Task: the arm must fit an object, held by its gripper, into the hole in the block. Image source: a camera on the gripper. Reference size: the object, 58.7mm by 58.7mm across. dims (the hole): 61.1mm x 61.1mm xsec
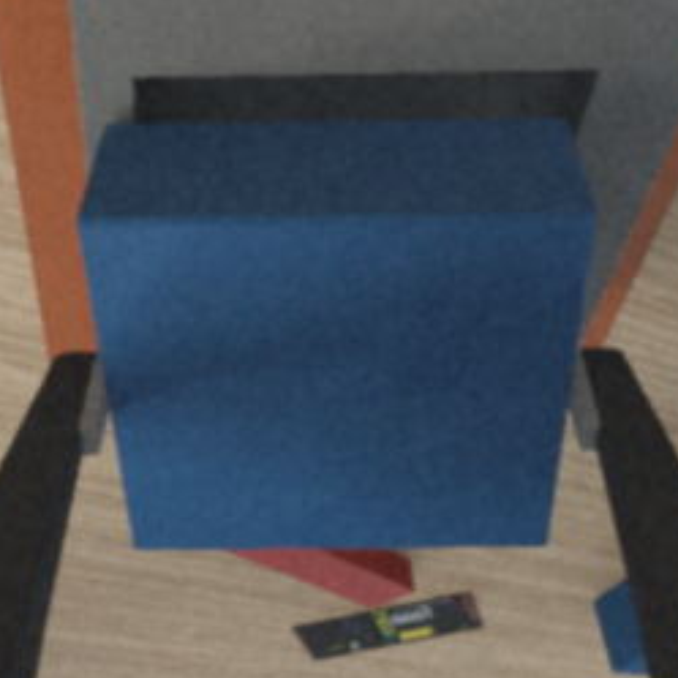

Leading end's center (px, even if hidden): (337, 293)
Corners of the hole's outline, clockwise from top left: (131, 77), (600, 69), (506, 331), (146, 349)
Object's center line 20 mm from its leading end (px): (338, 396)
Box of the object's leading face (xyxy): [112, 120, 559, 434]
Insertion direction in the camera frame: [-0.11, -0.74, 0.66]
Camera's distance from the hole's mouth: 16.7 cm
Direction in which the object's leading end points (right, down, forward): [0.00, -0.56, 0.83]
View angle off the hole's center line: 51°
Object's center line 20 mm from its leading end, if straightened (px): (355, 418)
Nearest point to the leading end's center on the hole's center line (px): (359, 285)
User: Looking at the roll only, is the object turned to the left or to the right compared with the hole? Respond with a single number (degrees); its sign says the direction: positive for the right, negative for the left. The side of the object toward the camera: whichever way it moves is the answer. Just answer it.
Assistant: -5
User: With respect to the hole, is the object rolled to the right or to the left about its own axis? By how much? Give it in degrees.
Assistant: Left, 5°
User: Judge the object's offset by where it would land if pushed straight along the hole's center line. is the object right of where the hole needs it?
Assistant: no
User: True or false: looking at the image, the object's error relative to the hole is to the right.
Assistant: False
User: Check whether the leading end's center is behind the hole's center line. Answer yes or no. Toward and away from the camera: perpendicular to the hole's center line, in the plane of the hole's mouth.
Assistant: Yes
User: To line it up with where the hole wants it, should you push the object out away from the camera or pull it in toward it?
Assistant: Pull in
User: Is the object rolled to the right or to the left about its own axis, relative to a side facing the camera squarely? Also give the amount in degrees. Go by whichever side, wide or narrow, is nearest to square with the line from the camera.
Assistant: 0°
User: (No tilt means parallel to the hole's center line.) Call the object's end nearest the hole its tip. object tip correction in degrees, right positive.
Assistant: -5
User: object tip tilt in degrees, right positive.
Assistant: 5
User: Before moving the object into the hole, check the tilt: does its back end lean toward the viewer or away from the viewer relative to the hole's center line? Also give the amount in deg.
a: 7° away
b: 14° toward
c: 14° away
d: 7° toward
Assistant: b
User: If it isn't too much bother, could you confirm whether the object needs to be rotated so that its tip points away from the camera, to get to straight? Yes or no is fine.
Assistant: No
